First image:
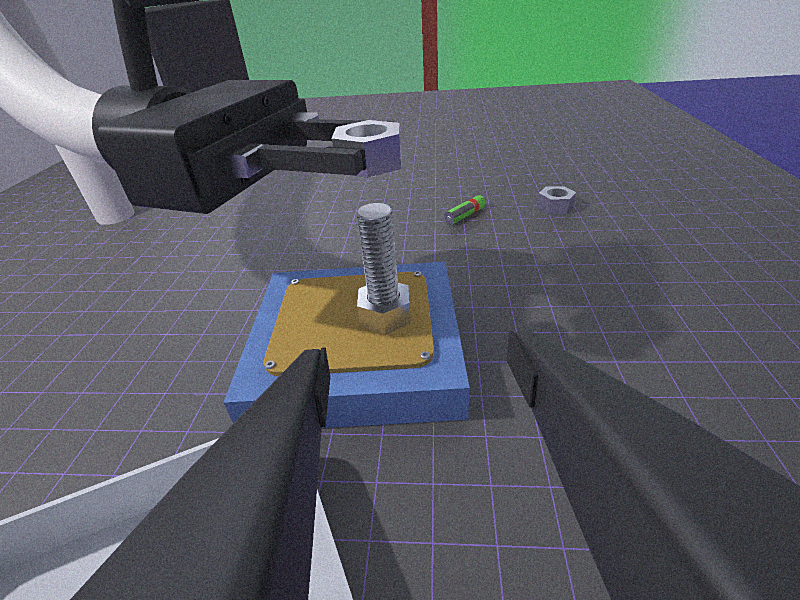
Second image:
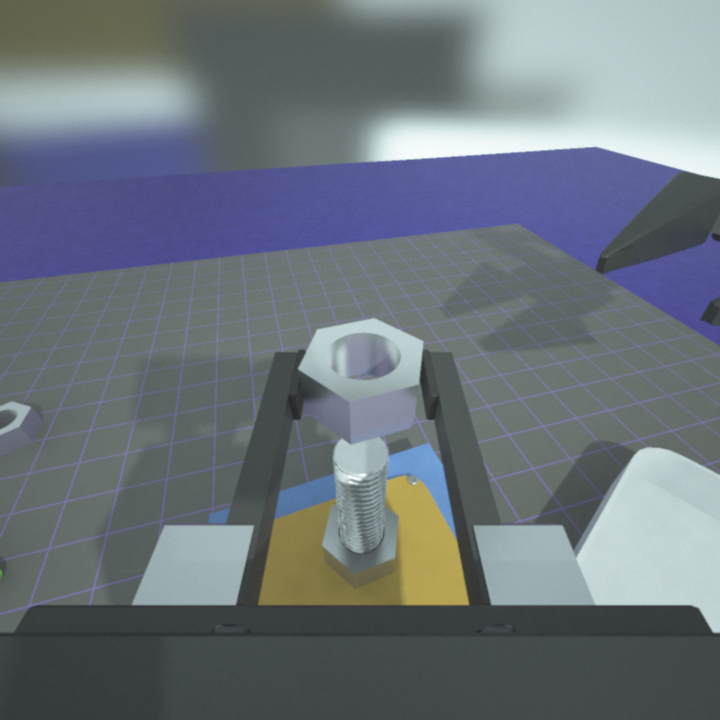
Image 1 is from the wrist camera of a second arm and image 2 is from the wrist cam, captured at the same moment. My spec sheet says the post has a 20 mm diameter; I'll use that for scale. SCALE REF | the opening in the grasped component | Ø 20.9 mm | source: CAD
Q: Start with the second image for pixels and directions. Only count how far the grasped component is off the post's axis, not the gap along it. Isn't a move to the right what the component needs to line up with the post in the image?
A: No

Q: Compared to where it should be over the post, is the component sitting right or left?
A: right

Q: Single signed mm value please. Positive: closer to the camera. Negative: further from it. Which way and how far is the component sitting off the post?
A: -1.1

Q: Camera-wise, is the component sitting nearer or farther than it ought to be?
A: farther
